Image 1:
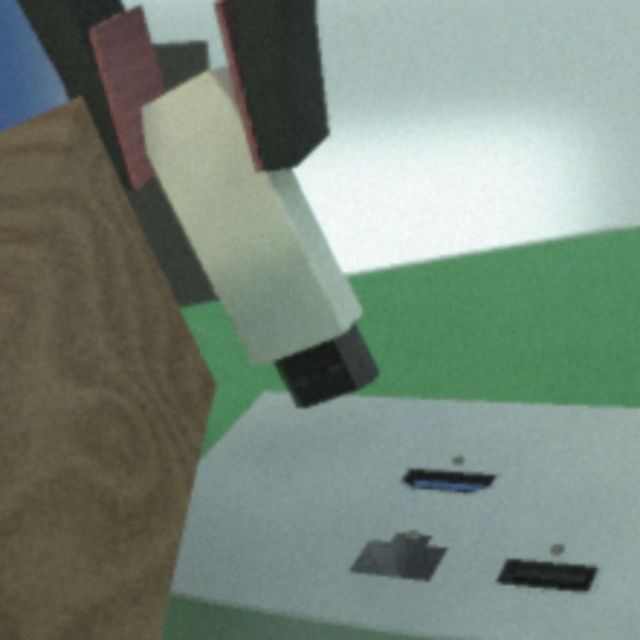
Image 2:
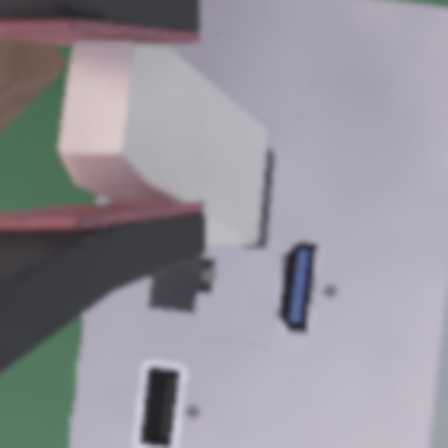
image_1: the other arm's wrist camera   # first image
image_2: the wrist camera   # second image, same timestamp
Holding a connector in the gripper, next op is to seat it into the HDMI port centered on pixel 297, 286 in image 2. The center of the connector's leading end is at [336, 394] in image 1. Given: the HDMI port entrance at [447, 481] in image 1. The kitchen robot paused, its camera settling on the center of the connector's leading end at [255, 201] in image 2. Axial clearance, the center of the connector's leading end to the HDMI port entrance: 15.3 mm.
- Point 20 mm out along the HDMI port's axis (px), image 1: [422, 365]
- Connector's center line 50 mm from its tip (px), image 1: [183, 87]
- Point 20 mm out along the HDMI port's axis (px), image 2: [235, 306]
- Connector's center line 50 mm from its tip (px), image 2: [97, 96]
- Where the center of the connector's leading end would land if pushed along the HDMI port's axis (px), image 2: [300, 193]
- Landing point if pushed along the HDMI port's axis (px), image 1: [358, 478]
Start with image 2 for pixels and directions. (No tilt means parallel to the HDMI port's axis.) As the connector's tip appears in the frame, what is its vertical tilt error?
Tip tilted down
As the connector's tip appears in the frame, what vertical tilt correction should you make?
Tip tilted up
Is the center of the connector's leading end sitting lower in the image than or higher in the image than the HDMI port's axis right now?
Higher
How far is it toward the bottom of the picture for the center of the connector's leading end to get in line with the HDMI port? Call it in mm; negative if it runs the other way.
13.9
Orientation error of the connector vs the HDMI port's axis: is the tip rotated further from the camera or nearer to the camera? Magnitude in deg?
Further, 10 deg
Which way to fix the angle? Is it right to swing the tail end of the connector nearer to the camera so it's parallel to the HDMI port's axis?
No
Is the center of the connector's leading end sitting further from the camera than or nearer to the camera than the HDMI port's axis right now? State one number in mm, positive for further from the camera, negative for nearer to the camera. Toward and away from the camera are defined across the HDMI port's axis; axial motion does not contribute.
-4.1
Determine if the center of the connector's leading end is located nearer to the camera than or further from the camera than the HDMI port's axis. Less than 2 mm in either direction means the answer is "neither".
Nearer
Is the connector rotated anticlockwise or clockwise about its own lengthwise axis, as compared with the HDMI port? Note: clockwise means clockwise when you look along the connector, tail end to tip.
Anticlockwise
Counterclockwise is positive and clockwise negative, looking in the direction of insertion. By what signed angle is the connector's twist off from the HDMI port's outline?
+8°
